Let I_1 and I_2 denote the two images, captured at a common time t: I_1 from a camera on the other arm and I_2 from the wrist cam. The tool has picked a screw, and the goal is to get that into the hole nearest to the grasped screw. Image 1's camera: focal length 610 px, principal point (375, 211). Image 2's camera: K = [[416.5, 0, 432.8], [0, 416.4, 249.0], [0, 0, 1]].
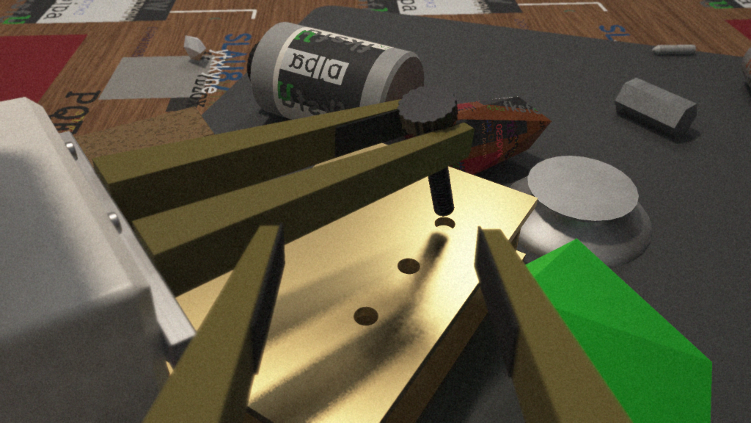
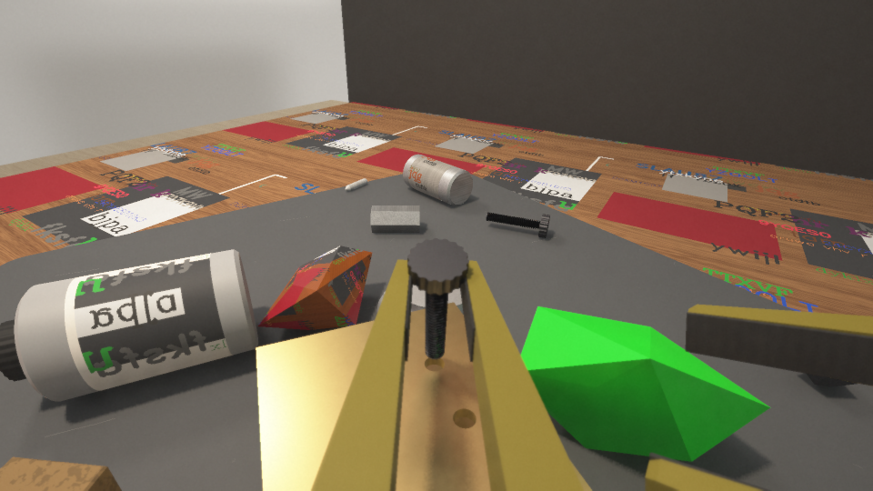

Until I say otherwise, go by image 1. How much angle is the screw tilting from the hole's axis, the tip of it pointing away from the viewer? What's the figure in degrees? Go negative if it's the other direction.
+10
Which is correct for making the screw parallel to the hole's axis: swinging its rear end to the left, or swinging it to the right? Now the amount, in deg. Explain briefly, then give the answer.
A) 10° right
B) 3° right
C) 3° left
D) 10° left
Tip at (444, 209)
50 mm back along its center line: (427, 106)
If it were straight, that would be at (455, 92)
The difference has a component of 26.5 px to the left
At about 3.07 px/mm, that's 26.5 / 3.07 = 8.6 mm
Its rear end leans asin(8.6 / 50) = 10° that way, so its tip points to the right
Answer: A
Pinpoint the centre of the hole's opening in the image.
(444, 223)
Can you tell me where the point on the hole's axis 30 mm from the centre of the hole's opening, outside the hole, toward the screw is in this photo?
(451, 160)
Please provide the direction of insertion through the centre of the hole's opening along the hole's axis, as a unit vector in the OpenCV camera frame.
[0.00, 0.77, 0.64]
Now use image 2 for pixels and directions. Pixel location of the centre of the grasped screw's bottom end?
(434, 351)
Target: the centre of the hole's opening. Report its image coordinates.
(434, 363)
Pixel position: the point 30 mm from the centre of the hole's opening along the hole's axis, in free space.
(436, 304)
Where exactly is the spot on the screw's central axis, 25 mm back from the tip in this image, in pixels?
(436, 311)
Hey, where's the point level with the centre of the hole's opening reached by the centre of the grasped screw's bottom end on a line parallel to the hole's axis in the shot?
(434, 365)
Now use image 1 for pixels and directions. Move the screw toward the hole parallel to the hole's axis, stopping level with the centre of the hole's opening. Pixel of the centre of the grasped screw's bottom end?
(442, 224)
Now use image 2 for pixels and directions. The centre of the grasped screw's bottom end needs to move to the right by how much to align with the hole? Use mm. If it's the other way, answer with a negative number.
0.0
